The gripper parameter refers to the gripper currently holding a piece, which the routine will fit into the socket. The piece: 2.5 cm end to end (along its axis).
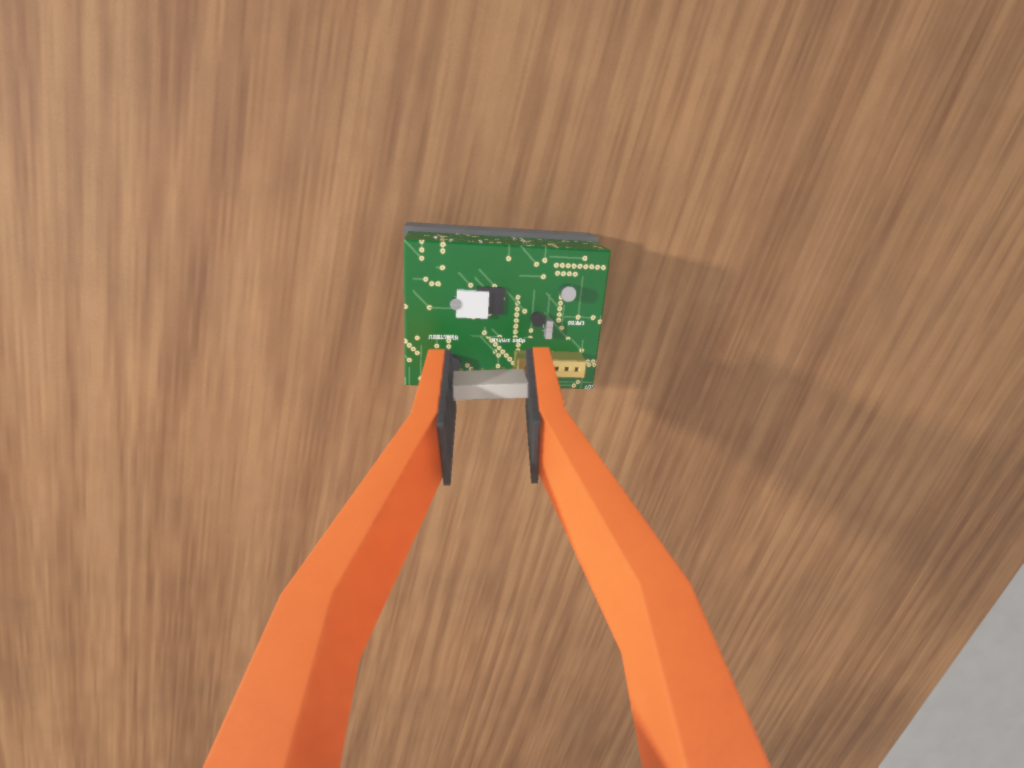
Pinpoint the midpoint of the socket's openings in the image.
[551, 368]
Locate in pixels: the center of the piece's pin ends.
[487, 369]
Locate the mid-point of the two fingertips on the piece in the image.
[490, 379]
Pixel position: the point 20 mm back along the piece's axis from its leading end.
[490, 387]
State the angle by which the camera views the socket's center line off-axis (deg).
23 degrees
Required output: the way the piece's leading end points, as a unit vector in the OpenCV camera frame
[-0.08, -0.30, 0.95]
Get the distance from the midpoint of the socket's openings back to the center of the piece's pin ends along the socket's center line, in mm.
1 mm
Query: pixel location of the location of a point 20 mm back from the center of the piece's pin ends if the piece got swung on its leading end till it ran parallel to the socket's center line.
[492, 392]
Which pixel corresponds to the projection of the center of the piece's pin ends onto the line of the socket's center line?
[552, 370]
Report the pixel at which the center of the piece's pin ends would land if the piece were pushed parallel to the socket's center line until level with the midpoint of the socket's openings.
[487, 367]
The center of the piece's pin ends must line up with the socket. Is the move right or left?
right
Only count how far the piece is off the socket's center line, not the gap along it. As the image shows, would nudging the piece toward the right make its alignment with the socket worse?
No
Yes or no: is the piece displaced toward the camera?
Yes
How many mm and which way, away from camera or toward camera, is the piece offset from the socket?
8 mm toward the camera.
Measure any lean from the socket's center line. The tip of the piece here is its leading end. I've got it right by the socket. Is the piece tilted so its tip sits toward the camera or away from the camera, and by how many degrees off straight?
Tip away from the camera, 5°
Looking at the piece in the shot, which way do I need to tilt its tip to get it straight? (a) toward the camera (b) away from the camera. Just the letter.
a
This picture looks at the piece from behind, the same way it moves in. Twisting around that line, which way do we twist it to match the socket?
Clockwise.
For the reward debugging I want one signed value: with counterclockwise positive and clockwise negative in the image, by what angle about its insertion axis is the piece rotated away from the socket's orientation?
4°
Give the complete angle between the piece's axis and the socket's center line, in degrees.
5 degrees
